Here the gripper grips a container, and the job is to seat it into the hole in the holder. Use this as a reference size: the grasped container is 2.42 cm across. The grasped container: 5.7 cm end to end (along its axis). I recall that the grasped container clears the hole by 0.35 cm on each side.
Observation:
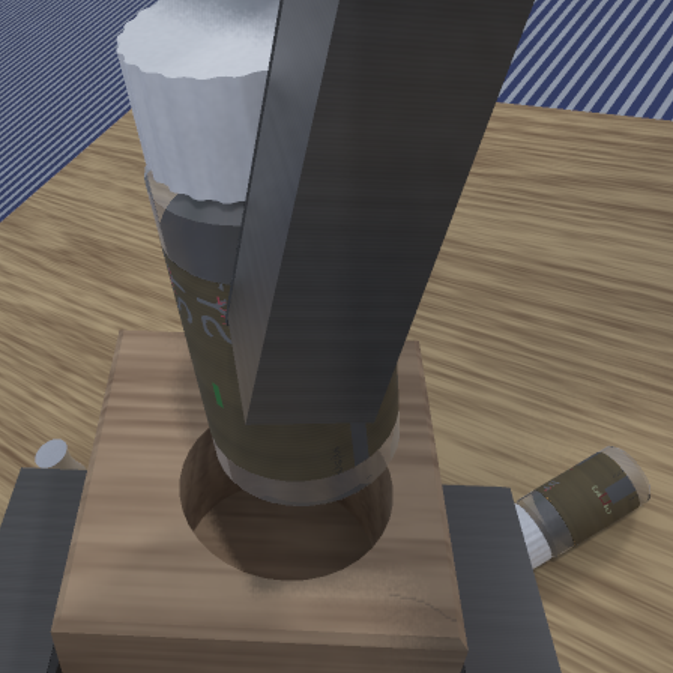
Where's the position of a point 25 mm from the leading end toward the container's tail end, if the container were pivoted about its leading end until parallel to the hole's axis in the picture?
[319, 296]
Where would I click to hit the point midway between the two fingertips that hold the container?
[262, 239]
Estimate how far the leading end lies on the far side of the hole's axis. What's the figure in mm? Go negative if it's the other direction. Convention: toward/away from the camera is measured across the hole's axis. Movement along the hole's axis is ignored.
-3.2
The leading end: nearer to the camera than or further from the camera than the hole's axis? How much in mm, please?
Nearer, 3.2 mm
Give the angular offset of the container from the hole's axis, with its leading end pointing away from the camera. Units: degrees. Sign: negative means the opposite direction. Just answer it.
-1
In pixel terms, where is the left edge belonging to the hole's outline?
[180, 473]
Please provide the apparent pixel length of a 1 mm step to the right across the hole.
6.8
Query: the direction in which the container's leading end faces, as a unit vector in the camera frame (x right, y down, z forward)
[0.15, 0.77, 0.62]
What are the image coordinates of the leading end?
[307, 438]
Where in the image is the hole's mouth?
[286, 483]
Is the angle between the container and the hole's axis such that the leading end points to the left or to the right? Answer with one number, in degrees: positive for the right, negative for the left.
9
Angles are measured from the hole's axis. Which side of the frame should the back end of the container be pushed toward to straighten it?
Right
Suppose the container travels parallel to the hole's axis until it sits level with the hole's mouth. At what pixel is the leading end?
[302, 503]
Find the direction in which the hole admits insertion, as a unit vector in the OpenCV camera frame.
[-0.01, 0.76, 0.65]
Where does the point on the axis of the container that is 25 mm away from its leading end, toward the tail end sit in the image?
[284, 294]
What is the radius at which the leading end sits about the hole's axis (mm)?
4.1 mm
